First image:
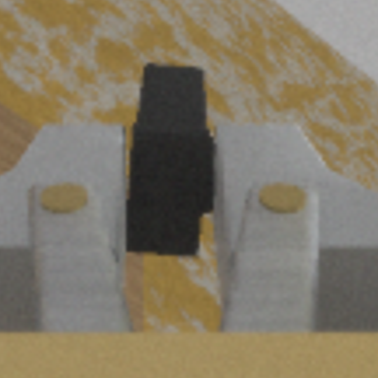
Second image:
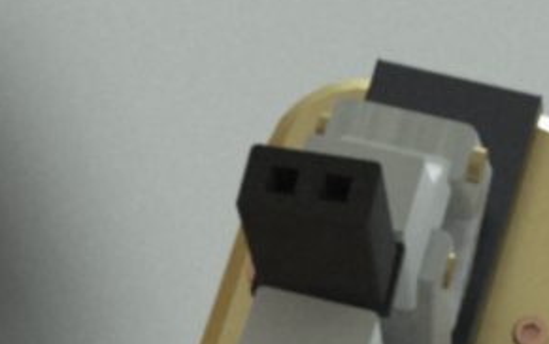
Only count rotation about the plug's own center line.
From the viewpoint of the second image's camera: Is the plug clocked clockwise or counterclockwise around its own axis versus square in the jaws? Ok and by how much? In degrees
counterclockwise, 4°
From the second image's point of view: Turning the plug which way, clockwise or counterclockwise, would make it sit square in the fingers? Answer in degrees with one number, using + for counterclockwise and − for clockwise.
-4
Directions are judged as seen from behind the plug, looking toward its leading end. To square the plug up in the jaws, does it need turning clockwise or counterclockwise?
counterclockwise
